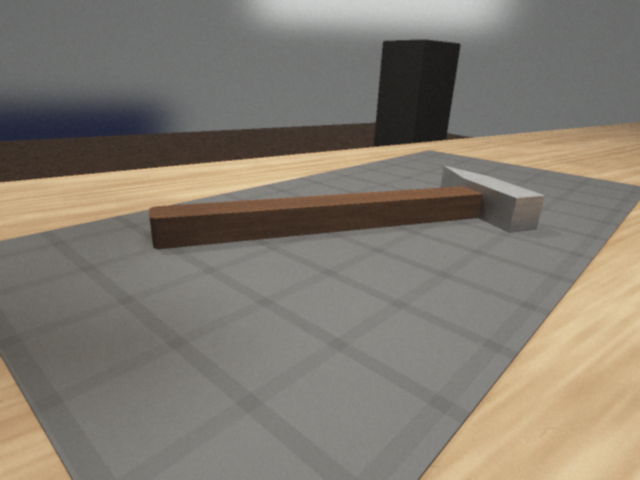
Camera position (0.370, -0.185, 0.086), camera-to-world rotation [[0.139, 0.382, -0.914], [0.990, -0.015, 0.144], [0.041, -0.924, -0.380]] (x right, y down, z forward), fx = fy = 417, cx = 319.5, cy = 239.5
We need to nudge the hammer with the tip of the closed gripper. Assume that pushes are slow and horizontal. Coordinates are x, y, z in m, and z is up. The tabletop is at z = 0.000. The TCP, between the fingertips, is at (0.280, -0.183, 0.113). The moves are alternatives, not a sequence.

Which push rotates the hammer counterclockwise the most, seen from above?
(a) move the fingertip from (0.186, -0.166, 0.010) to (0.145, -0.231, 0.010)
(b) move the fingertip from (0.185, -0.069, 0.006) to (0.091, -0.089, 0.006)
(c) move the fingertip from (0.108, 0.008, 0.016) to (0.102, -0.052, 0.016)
(c)
